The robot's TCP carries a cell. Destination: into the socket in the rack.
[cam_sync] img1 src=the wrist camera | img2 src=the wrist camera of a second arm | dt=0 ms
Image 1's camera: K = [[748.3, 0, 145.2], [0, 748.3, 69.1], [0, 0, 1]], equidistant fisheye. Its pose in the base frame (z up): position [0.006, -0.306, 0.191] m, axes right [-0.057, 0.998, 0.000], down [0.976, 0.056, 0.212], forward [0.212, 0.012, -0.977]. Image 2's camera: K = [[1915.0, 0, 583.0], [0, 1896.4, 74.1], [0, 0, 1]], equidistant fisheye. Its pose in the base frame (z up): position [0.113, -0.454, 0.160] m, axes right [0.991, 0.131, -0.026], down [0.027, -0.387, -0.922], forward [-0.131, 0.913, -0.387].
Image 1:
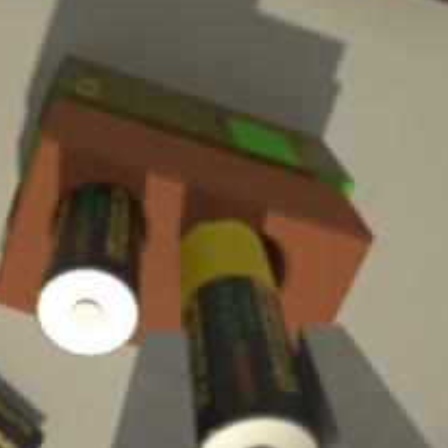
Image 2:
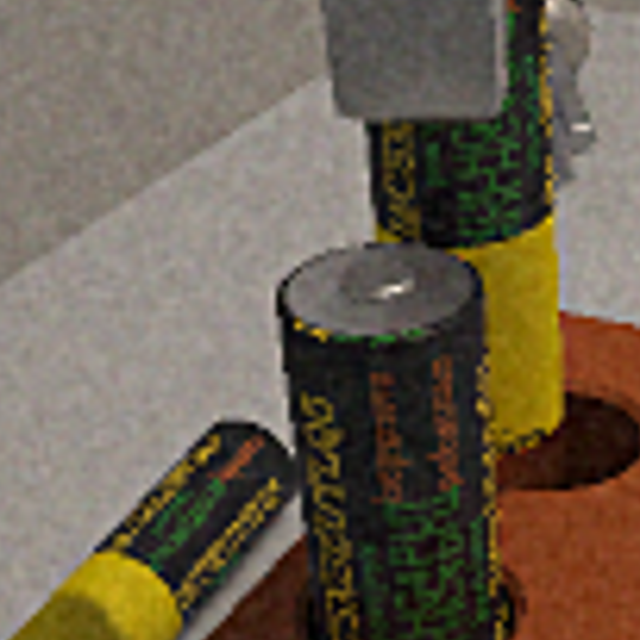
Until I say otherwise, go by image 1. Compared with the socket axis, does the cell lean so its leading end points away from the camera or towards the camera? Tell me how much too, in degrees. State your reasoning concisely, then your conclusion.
If it were straight, the cell would be seen about 27° from end-on
It's seen about 27° from end-on
Its back end leans 27 - 27 = 0°
So: 0°

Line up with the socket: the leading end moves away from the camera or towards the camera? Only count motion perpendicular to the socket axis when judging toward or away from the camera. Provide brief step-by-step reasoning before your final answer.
Image 1: leading end at (220, 257), socket at (242, 272)
Image 2: leading end at (477, 412), socket at (551, 432)
Let g be the gap along the axis, d the offset away from image 1's camera, and s the offset to the right in image 1
s ≈ -3.9 mm
In image 1 it looks -4.4 mm out along the axis: 0.48 g + 0.88 d + 0.02 s = -4.4
In image 2 it looks 2.5 mm out along the axis: 0.83 g + 0.07 d + 0.55 s = 2.5
Solving: g = 6.3 mm, d = -8.3 mm
So: away

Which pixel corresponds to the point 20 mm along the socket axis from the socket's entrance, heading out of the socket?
(254, 318)

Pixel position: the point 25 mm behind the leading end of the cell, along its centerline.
(231, 317)

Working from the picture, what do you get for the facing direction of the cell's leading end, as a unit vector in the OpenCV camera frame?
[0.01, -0.21, 0.98]

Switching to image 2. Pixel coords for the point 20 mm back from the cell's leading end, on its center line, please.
(466, 248)

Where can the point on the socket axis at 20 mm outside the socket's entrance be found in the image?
(544, 275)

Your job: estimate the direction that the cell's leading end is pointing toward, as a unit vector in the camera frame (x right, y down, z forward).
[0.03, 0.92, 0.40]

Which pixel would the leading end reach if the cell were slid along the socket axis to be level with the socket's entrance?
(480, 460)

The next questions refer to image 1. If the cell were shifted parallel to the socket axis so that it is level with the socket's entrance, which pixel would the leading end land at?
(217, 244)

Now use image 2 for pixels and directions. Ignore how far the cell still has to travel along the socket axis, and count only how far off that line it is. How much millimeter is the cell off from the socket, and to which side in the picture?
7.9 mm to the left
